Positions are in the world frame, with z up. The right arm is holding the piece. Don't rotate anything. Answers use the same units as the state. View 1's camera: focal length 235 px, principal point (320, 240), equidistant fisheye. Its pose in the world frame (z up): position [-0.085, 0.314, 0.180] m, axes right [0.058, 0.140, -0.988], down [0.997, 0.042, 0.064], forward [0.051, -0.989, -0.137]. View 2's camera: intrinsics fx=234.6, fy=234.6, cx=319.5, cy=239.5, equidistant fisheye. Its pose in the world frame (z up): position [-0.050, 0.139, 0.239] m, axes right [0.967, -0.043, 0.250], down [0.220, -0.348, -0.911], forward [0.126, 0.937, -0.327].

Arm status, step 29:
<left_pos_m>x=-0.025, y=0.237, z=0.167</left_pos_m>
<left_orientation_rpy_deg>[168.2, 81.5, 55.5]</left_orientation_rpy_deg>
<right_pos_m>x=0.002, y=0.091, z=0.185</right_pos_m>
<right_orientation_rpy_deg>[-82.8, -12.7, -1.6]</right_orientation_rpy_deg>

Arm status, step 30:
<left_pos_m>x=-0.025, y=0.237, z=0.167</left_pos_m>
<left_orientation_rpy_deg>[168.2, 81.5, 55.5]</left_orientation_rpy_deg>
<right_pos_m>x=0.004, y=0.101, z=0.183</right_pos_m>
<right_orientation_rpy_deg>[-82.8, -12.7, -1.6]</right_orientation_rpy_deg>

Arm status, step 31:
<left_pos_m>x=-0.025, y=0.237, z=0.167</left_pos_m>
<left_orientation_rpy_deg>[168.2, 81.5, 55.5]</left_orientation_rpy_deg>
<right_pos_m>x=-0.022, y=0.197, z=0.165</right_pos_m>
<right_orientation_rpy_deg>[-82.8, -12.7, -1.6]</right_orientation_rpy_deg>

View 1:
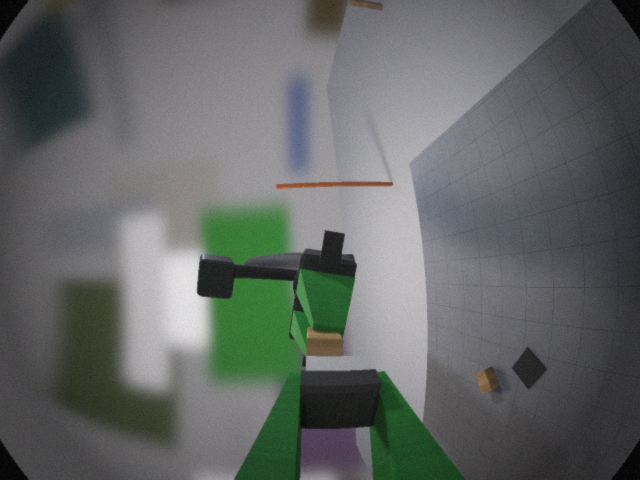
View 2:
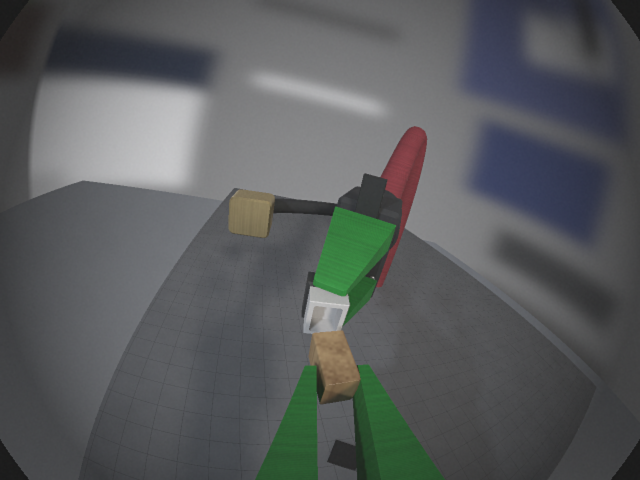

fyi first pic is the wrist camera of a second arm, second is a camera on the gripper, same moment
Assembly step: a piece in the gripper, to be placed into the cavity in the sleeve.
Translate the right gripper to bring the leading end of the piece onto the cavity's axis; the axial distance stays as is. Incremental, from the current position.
x=0.002, y=0.000, z=-0.004
